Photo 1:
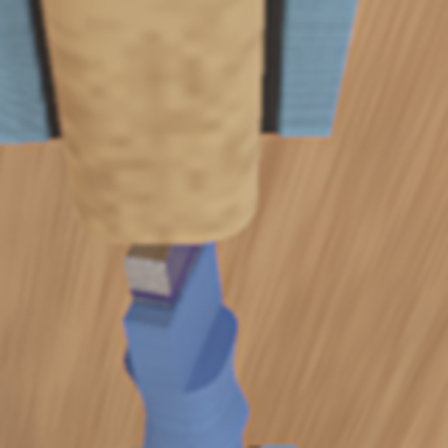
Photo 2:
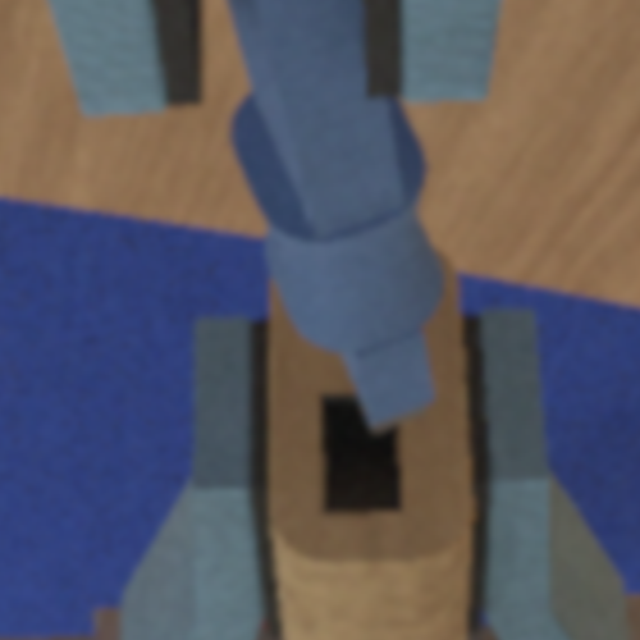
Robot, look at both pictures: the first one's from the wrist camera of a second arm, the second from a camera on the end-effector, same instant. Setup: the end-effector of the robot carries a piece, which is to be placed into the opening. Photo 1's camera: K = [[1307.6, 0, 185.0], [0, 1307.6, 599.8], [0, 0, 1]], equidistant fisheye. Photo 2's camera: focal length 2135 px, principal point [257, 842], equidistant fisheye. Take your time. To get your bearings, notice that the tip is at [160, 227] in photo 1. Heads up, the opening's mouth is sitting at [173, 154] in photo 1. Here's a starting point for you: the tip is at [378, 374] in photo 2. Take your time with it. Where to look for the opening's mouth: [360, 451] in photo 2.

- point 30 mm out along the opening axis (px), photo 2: [353, 259]
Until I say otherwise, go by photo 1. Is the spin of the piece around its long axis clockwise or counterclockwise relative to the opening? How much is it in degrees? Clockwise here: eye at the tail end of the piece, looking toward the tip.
counterclockwise, 19 degrees
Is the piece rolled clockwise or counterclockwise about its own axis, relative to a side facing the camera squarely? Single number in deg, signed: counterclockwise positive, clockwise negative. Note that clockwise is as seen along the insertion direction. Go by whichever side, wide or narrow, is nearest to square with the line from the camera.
27
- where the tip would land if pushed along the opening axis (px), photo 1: [155, 154]
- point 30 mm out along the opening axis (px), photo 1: [180, 311]
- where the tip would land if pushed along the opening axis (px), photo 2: [380, 450]
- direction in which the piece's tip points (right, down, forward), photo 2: [0.15, 0.24, 0.96]
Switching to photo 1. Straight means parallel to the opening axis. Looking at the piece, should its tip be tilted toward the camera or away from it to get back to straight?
toward
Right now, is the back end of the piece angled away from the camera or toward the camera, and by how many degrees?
Toward the camera, 8 degrees
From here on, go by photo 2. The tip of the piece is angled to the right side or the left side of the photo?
It is angled to the right side.
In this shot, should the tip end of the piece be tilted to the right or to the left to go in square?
It should be tilted to the left.
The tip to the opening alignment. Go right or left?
left
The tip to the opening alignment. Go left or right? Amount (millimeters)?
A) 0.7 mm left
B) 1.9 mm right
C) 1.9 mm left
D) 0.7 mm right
C
